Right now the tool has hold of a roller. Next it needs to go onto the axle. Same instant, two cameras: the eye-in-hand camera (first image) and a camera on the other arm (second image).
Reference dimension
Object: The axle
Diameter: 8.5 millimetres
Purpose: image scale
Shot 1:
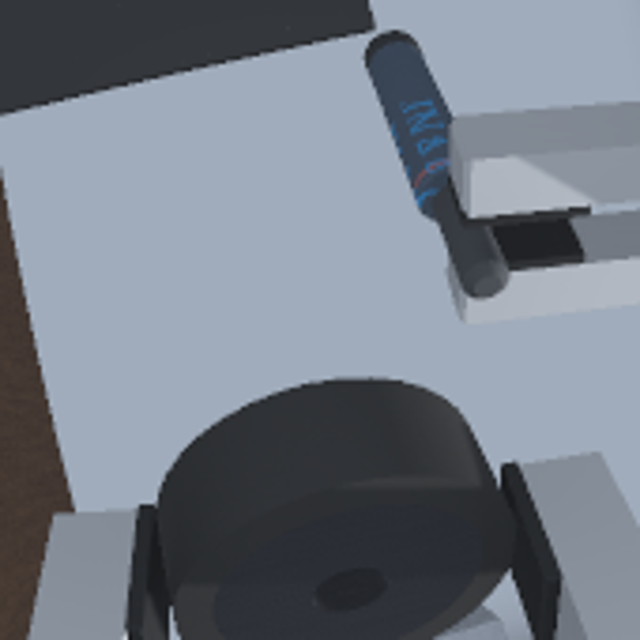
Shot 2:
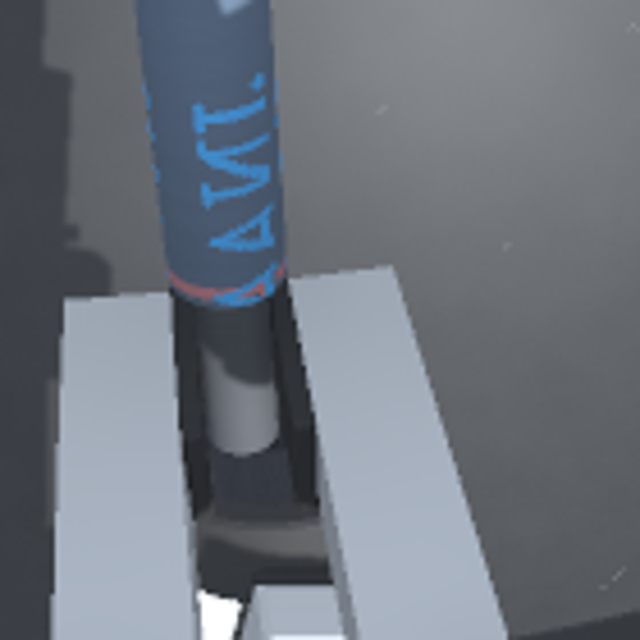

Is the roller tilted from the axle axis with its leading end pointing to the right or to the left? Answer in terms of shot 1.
left

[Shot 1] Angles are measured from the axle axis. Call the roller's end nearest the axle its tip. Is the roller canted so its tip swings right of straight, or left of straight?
Left

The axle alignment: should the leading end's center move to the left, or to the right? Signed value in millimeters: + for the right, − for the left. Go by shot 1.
33.4

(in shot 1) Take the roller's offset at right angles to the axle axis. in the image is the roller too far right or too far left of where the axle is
too far left
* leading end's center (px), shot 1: (318, 491)
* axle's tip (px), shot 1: (488, 287)
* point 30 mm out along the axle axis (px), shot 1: (541, 420)
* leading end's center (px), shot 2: (274, 430)
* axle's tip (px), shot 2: (244, 440)
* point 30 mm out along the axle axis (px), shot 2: (259, 583)
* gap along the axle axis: 31.9 mm
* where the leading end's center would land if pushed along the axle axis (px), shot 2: (262, 278)
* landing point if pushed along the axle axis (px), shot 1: (294, 339)

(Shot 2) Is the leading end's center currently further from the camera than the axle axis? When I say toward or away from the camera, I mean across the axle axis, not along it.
yes

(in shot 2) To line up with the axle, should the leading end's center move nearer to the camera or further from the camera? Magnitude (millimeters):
33.1 mm nearer

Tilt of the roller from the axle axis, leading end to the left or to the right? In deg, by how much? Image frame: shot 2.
0 deg

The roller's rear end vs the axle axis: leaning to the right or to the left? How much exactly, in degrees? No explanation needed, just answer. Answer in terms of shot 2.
0 deg
